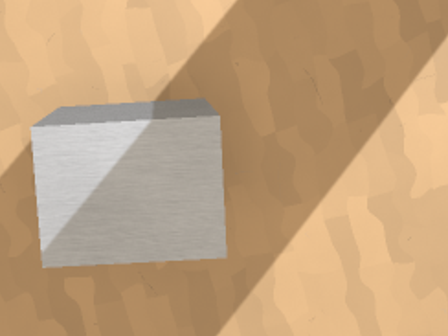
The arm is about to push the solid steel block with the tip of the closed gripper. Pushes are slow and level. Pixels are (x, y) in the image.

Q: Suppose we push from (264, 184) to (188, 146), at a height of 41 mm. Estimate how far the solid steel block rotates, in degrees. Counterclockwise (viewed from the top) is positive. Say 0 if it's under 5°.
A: 11
